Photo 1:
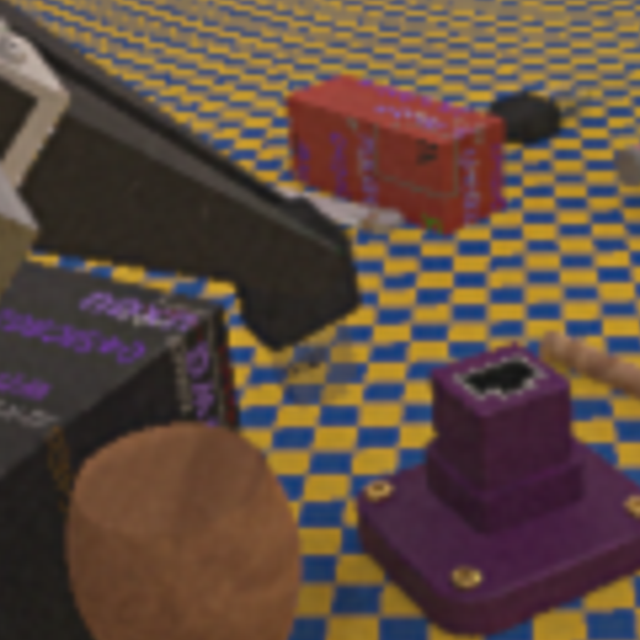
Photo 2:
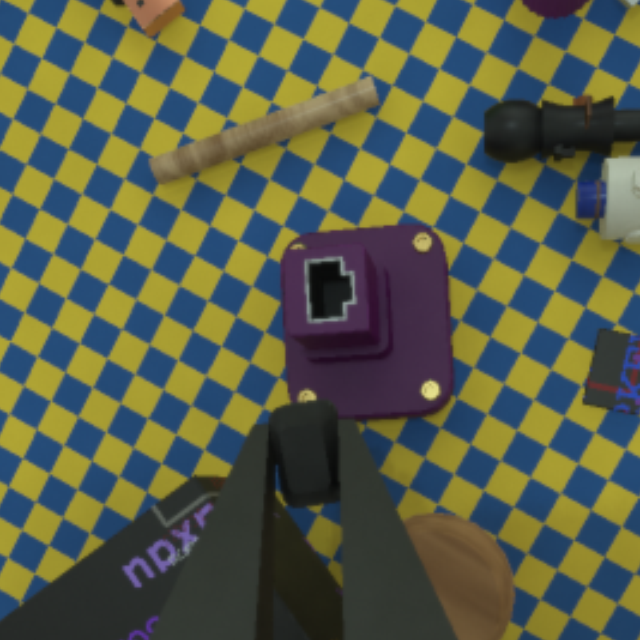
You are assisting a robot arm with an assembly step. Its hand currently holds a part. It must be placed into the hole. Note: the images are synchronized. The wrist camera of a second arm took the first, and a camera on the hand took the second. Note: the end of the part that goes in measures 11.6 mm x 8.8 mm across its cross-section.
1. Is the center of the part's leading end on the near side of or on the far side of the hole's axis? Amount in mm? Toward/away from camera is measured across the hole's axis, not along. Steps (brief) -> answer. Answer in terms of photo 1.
Photo 1: lower end at (318, 384), hole at (499, 376)
Photo 2: lower end at (318, 441), hole at (325, 290)
Let g be the gap along the axis, d the offset away from photo 1's camera, and s the offset to the right in photo 1
s ≈ -30.8 mm
In photo 1 it looks -0.2 mm out along the axis: 0.86 g + 0.5 d + 0.03 s = -0.2
In photo 2 it looks -21.4 mm out along the axis: 0.33 g + 0.85 d + 0.41 s = -21.4
Solving: g = 8.8 mm, d = -13.8 mm
Answer: 13.8 mm to the near side
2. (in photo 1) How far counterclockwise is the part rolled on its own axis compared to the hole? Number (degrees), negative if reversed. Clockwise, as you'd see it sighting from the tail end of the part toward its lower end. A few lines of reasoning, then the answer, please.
Across its lower end, its midline runs from (289, 400) to (347, 367)
Matched to the hole, that would run from (287, 399) to (349, 369)
So it's rolled about 5° counterclockwise
Answer: 5
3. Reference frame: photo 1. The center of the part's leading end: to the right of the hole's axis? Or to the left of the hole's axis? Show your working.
Lower end at (318, 384), hole at (499, 376)
Gap along the axis ≈ 9.1 mm
Pushed straight in, it lands at (323, 430)
Its miss has a component of 179.7 px left
Scale that way ≈ 5.84 px/mm
Offset = 179.7 / 5.84 = 30.8 mm
Answer: Left
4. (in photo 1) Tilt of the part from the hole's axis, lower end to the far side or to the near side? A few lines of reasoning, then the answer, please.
If it were straight, the part would be seen about 60° from end-on
It's seen about 48° from end-on
Its tail end leans 60 - 48 = 12° to the near side, so its lower end points to the far side
Answer: Far side
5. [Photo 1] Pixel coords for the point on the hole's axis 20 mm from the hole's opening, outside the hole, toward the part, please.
(495, 274)
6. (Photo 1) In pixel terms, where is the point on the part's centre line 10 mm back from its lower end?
(308, 338)
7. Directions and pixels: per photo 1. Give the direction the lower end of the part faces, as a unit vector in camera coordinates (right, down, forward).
[0.05, 0.75, 0.66]
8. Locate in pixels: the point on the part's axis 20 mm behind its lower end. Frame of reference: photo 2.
(311, 450)
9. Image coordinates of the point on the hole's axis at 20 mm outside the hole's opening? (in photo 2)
(302, 263)
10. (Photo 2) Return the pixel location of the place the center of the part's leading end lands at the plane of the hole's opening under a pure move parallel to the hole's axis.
(327, 444)
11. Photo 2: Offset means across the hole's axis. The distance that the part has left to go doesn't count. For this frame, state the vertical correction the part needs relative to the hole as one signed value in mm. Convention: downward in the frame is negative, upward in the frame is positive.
+33.7 mm
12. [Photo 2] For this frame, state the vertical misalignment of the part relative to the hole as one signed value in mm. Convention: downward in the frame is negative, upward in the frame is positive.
-33.7 mm
